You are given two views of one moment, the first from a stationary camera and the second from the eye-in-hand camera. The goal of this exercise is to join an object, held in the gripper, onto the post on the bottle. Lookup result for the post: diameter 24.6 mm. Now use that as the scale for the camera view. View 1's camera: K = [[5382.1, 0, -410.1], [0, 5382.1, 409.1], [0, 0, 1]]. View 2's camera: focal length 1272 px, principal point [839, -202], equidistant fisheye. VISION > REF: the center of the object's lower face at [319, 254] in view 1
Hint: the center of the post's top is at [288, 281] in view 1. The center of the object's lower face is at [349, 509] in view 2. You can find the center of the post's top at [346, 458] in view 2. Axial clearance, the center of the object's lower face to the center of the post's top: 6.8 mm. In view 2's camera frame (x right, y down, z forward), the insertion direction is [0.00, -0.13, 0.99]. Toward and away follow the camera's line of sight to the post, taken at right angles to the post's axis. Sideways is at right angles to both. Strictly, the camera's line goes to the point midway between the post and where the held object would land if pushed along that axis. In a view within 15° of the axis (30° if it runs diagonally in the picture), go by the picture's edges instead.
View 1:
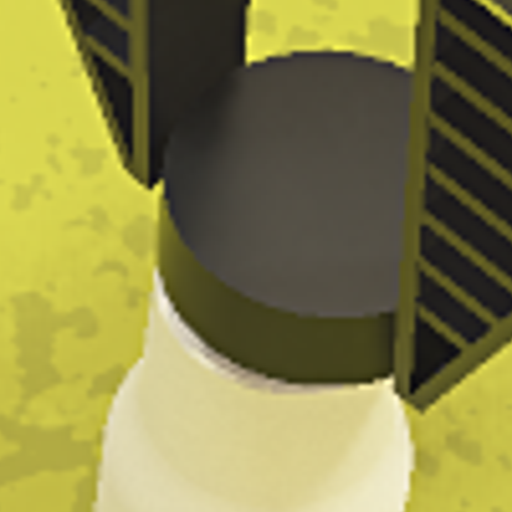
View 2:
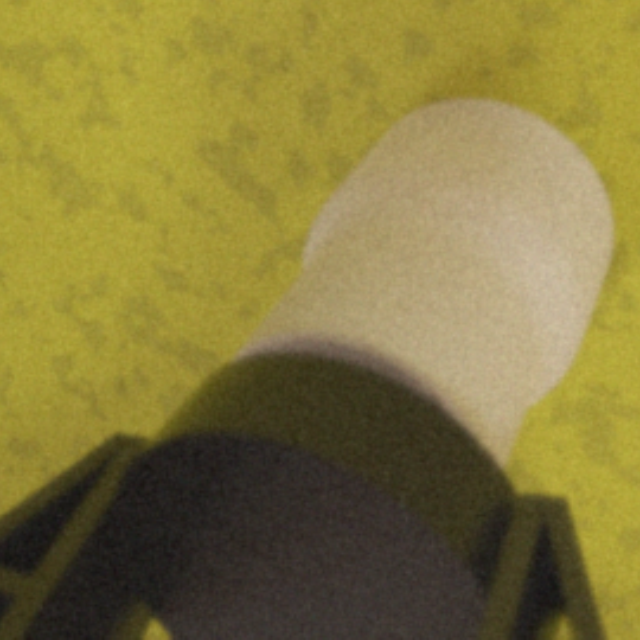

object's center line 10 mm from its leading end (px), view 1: [328, 188]
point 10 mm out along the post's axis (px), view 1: [299, 218]
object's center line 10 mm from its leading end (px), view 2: [301, 589]
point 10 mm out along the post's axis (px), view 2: [304, 531]
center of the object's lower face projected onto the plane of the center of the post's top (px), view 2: [375, 460]
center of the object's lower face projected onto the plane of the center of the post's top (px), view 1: [311, 296]
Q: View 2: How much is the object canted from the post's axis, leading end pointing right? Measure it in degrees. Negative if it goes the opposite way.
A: 1.5
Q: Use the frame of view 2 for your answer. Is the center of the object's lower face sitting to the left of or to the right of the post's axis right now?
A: right
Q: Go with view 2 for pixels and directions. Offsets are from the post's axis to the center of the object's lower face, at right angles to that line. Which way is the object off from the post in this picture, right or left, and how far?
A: Right, 2 mm
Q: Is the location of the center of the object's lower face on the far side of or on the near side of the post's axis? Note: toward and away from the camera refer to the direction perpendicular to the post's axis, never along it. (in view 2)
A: near side
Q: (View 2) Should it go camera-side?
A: No.
